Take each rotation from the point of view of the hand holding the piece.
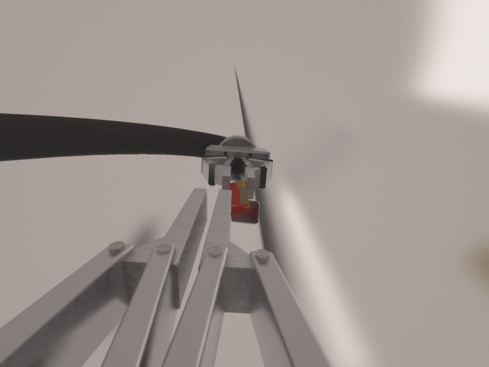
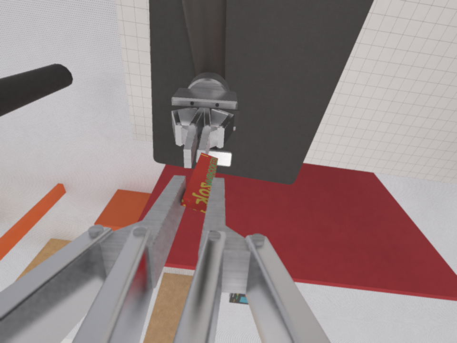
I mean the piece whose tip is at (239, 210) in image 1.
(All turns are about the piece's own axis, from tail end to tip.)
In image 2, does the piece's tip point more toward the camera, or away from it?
Away
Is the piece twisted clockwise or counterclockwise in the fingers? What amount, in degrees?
Clockwise, 17°
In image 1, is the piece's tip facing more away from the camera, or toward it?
Toward
